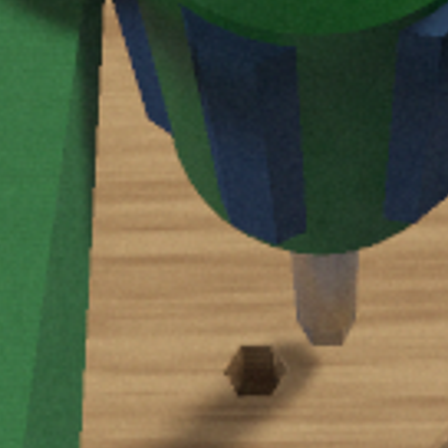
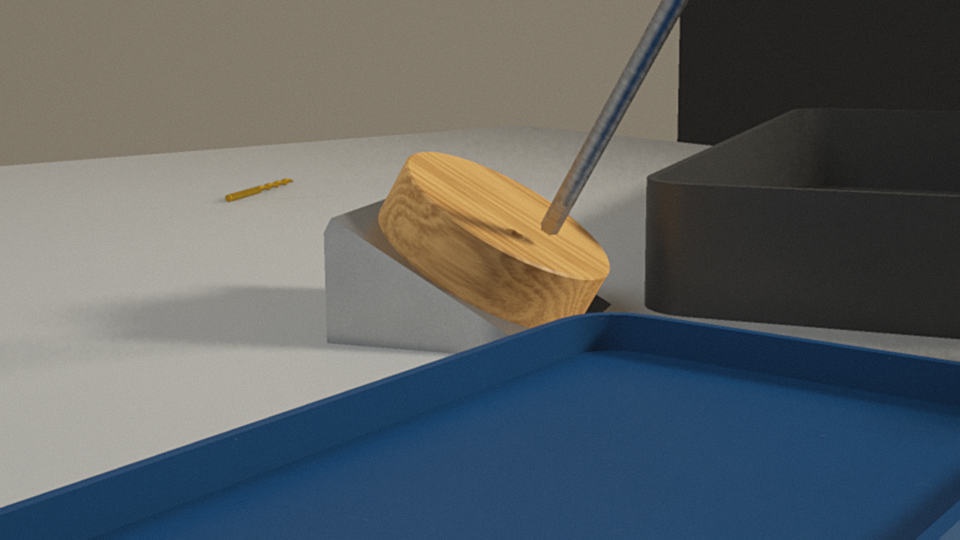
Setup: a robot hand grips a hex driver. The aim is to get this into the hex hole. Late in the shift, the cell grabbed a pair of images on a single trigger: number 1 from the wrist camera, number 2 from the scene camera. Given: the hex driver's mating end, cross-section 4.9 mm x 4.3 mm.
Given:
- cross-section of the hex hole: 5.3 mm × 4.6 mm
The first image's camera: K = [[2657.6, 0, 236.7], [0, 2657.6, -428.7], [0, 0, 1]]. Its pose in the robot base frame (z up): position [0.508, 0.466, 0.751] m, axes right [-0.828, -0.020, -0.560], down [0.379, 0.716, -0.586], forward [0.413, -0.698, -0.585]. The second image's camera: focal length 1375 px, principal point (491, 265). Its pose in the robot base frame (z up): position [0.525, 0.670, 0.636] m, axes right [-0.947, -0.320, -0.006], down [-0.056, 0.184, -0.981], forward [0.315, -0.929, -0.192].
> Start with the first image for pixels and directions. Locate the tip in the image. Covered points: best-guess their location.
(326, 320)
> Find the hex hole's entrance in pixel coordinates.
(255, 369)
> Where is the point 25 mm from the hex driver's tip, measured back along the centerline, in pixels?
(325, 270)
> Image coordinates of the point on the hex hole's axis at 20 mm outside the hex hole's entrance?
(238, 247)
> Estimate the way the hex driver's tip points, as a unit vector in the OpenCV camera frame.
[0.03, 0.41, 0.91]
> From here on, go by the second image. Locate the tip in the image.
(548, 229)
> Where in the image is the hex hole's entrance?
(515, 233)
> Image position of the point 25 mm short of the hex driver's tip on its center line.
(590, 152)
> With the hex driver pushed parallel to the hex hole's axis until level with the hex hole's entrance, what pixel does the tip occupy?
(539, 245)
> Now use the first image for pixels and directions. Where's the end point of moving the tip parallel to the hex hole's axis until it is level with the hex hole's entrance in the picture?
(329, 348)
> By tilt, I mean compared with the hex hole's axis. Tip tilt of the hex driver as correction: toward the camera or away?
As correction, the tip should be tilted 20° toward the camera.
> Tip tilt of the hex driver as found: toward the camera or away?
As found, the tip is tilted 20° away from the camera.
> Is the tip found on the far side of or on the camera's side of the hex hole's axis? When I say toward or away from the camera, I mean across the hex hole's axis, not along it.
far side
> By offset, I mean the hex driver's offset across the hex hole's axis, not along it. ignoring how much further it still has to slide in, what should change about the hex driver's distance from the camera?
make it closer
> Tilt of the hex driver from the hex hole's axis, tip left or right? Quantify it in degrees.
0°
